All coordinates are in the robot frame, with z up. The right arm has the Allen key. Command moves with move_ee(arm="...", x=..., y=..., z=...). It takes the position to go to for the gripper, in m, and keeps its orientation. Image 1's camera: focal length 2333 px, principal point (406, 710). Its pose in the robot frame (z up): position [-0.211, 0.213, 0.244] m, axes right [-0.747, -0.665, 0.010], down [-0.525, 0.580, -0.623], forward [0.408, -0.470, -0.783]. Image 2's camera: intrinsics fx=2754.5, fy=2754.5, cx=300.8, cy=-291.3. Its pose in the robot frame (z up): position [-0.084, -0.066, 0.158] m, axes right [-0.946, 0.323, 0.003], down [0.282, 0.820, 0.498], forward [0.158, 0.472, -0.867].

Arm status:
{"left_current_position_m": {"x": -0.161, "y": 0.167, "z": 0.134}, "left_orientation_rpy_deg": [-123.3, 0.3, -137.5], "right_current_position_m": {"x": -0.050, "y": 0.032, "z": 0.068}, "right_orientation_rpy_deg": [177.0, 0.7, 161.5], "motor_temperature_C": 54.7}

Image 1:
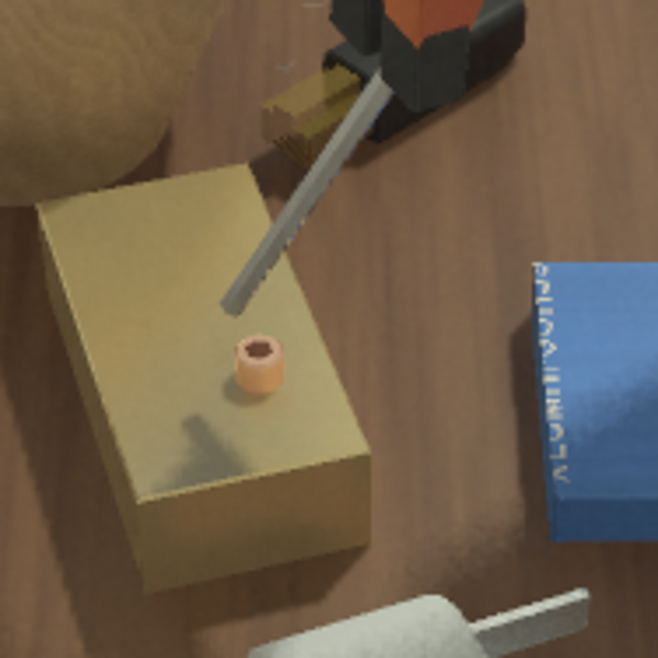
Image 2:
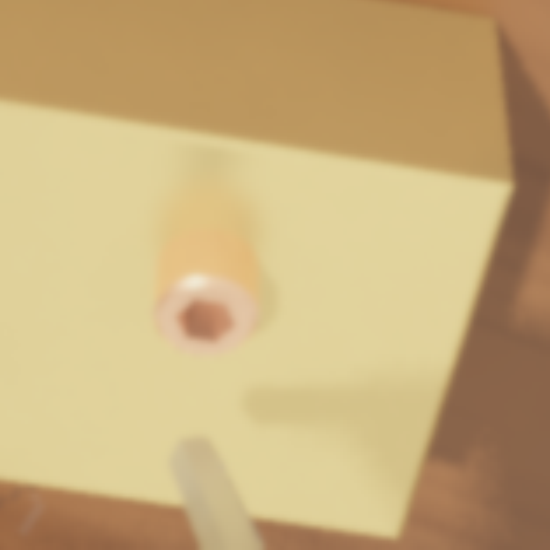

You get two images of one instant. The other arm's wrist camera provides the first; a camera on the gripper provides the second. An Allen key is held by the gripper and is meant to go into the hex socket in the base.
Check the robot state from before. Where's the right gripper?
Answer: {"x": -0.050, "y": 0.032, "z": 0.068}
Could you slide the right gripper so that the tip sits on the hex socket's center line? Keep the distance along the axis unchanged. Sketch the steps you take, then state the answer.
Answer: Now at {"x": -0.050, "y": 0.032, "z": 0.068}
Move by {"x": -0.002, "y": -0.003, "z": 0.000}
x: -0.050 - 0.002 = -0.052
y: 0.032 - 0.003 = 0.029
z: 0.068 + 0.000 = 0.068
Answer: move_ee(arm="right", x=-0.052, y=0.029, z=0.068)
